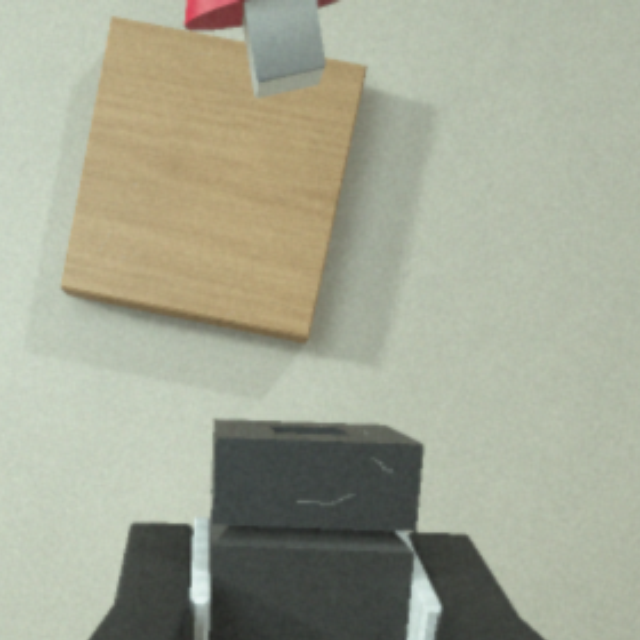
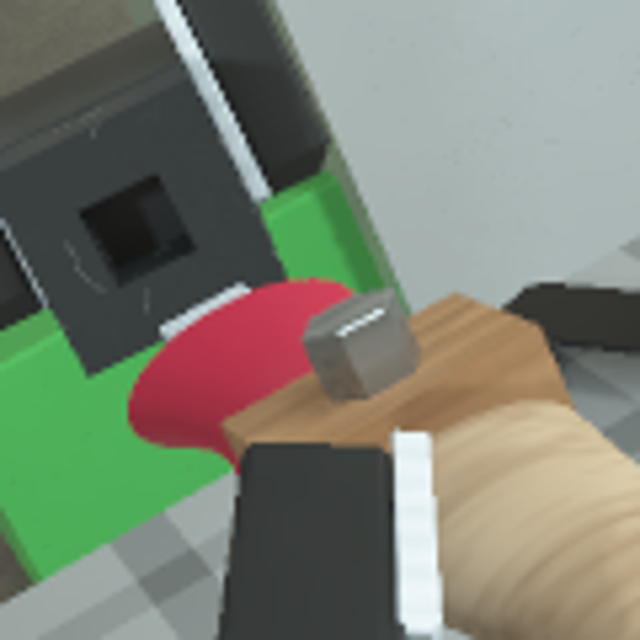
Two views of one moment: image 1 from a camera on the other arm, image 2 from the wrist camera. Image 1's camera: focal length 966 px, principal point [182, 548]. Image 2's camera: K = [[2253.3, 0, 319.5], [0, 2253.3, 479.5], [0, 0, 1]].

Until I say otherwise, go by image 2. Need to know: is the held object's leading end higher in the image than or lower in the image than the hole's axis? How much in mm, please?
lower, 0.6 mm

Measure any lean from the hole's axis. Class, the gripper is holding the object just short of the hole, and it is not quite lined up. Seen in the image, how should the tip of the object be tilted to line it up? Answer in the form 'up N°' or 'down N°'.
up 5.4°

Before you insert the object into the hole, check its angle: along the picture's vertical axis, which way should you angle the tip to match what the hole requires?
Up

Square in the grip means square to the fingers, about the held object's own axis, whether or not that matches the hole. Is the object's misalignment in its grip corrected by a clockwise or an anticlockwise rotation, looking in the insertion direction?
Clockwise

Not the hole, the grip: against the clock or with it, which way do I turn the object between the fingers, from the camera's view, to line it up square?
with

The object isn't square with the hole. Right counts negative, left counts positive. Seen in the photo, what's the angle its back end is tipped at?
-11.8°

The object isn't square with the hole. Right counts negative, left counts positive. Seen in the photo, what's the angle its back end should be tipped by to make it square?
11.8°
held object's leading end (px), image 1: [289, 84]
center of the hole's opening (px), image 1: [308, 430]
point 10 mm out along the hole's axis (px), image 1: [316, 313]
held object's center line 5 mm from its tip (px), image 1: [279, 19]
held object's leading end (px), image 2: [217, 345]
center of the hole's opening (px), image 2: [137, 231]
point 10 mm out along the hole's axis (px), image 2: [143, 264]
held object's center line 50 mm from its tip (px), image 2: [555, 554]
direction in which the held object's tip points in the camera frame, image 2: [-0.32, -0.22, 0.92]
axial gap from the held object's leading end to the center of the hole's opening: 28.5 mm
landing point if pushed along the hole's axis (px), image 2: [189, 238]
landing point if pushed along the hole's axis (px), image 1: [271, 426]
